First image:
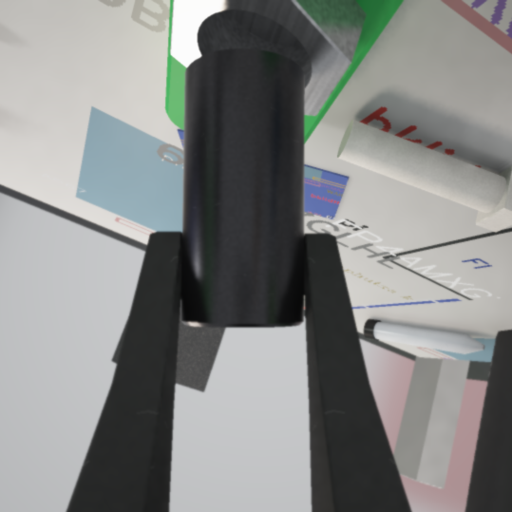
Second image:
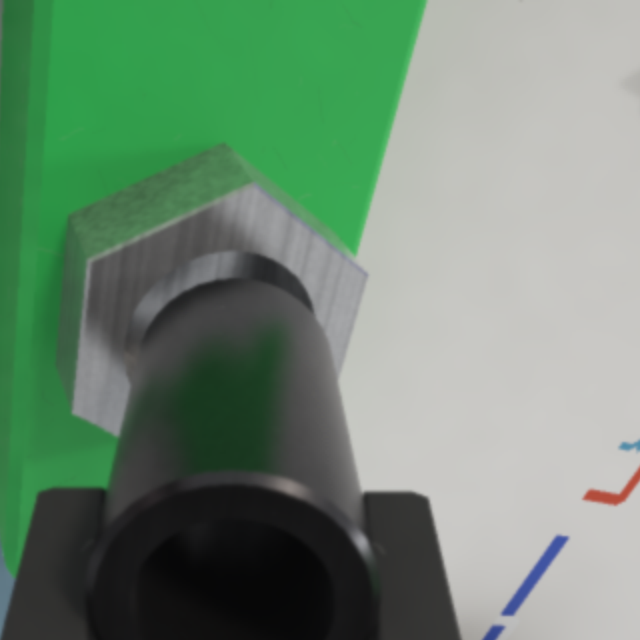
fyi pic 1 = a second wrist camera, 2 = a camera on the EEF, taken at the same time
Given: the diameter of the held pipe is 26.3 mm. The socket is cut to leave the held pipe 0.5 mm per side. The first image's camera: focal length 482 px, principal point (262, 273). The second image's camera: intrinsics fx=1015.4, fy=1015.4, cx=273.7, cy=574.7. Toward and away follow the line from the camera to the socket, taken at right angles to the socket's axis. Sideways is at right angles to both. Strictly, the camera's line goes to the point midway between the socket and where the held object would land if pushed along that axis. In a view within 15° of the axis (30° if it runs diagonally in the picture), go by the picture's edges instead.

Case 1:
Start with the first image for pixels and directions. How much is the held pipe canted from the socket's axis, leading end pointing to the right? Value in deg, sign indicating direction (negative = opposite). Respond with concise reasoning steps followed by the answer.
Leading end at (245, 79)
50 mm back along its center line: (242, 306)
If it were straight, that would be at (165, 290)
The difference has a component of 80.3 px to the right
At about 4.87 px/mm, that's 80.3 / 4.87 = 16.5 mm
Its back end leans asin(16.5 / 50) = 19° that way, so its leading end points to the left
Answer: -19

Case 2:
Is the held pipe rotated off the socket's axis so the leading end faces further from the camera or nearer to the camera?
nearer

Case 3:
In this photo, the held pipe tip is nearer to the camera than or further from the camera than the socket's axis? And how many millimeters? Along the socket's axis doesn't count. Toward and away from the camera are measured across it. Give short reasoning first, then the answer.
The first image: leading end at (245, 79), socket at (253, 59)
The second image: leading end at (235, 376), socket at (221, 345)
Let g be the gap along the axis, d the offset away from the first image's camera, and s the offset to the right in the first image
s ≈ -0.3 mm
In the first image it looks 4.5 mm out along the axis: 0.81 g + 0.59 d = 4.5
In the second image it looks 4.4 mm out along the axis: 0.57 g - 0.65 d - 0.5 s = 4.4
Solving: g = 6.3 mm, d = -1.0 mm
Answer: 1.0 mm nearer
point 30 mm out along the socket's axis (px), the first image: (210, 175)
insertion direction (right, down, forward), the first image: [0.30, -0.92, 0.24]
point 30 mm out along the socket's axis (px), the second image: (295, 478)
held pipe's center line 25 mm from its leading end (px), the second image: (235, 461)
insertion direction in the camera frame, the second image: [-0.32, -0.67, 0.67]
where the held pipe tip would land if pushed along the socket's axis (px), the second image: (222, 352)
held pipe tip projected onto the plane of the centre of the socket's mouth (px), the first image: (253, 55)

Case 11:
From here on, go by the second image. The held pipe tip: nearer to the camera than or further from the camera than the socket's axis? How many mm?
0.9 mm further

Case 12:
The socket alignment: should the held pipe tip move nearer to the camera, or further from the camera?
nearer

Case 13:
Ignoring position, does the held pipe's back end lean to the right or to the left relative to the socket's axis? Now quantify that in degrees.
11° left

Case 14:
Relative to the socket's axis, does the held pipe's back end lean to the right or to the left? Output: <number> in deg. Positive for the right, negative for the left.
-11

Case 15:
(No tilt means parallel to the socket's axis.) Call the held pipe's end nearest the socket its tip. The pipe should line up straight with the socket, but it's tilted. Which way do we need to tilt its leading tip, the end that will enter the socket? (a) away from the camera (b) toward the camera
b
